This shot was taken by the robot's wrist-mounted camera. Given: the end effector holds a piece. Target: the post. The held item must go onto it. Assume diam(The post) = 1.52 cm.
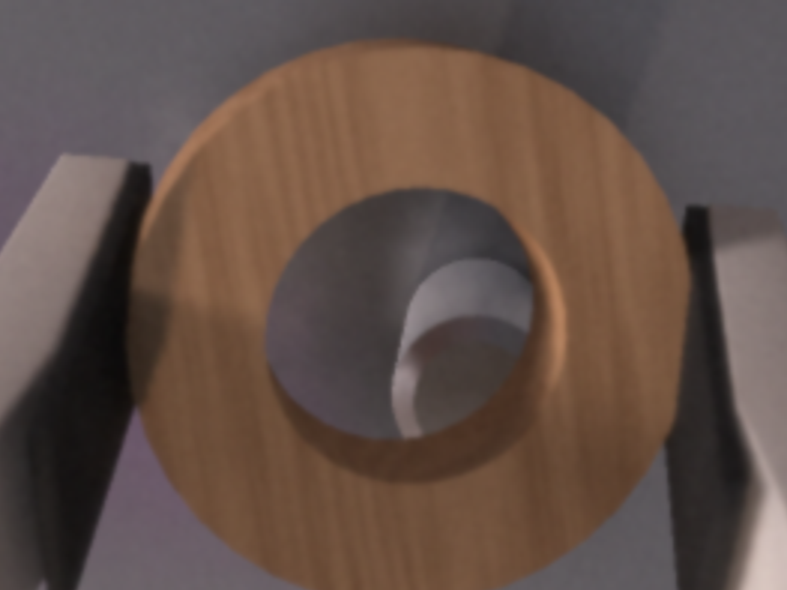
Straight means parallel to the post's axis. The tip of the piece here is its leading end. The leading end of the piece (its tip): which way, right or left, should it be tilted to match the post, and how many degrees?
Right, 11°
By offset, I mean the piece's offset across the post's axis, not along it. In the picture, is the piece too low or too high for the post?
It's too high in the picture.
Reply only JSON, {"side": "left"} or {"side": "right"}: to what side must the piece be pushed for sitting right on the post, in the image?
{"side": "right"}
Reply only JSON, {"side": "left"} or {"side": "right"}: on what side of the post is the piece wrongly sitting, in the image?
{"side": "left"}
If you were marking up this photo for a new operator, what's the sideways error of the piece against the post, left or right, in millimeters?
Left, 6 mm
